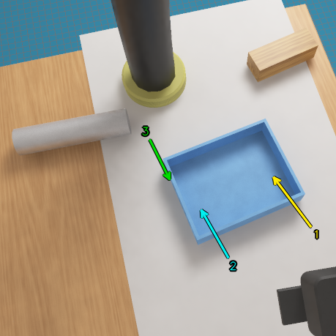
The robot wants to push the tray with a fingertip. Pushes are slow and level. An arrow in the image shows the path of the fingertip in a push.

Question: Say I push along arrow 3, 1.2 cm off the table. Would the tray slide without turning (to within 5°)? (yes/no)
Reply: no
